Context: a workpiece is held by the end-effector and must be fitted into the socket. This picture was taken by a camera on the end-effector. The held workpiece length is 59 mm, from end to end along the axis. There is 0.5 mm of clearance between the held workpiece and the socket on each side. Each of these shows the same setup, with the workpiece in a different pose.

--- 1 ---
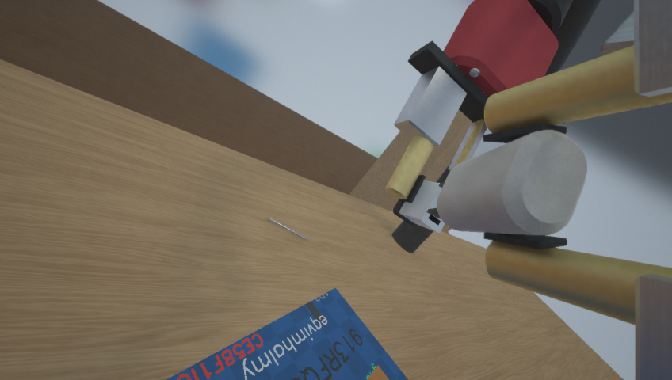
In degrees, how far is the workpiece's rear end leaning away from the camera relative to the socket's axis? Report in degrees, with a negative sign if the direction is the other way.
-17
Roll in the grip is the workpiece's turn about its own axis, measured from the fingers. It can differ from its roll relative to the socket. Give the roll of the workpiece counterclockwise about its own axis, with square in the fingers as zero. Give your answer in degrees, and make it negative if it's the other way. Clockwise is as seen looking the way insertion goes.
-28
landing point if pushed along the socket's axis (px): (424, 197)

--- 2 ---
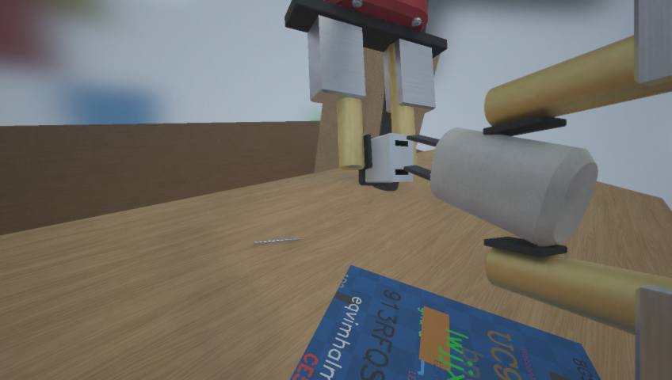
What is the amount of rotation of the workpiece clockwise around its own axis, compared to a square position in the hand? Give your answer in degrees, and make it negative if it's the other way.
-8
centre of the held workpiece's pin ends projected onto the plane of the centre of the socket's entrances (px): (397, 154)

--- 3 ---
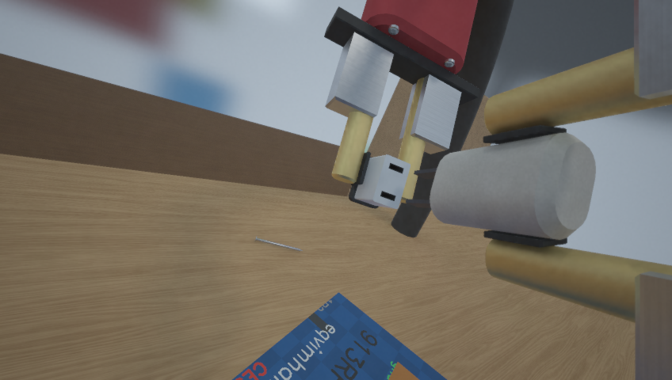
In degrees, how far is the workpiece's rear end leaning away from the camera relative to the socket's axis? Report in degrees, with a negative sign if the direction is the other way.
1
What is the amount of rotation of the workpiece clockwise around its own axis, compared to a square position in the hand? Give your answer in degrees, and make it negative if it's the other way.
20
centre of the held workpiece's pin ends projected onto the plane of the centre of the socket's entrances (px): (407, 188)
